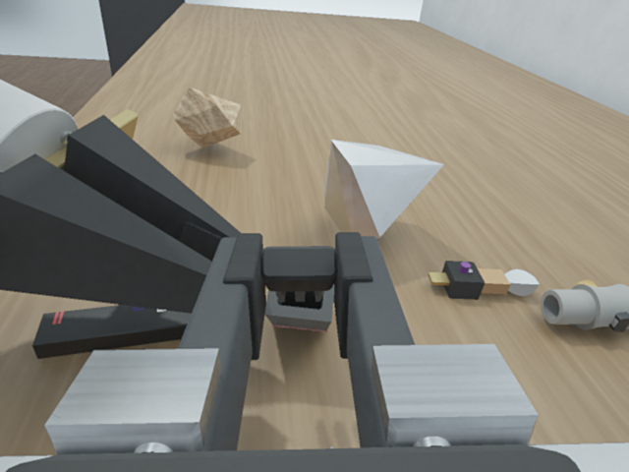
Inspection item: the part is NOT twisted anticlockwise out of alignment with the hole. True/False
False
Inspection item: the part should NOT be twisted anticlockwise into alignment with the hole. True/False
True
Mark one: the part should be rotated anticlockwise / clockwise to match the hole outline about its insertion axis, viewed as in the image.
clockwise
